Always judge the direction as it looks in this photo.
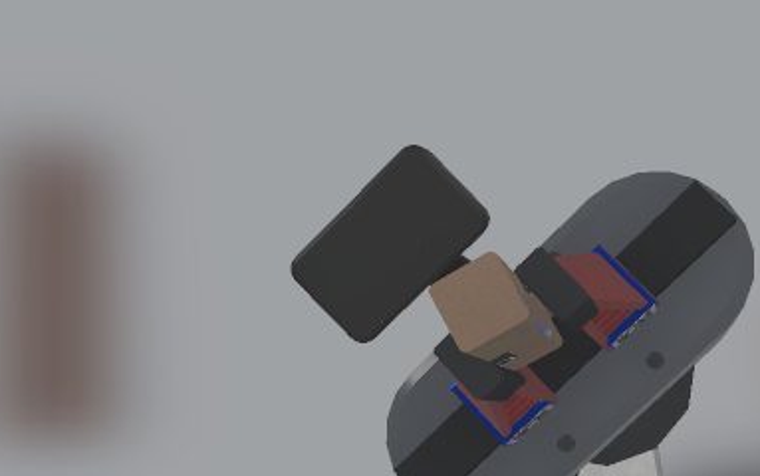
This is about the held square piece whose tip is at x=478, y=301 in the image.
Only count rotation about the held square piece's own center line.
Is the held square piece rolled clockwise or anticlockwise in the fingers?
Clockwise
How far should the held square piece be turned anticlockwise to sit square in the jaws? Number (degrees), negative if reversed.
+15
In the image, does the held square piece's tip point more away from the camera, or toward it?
Toward
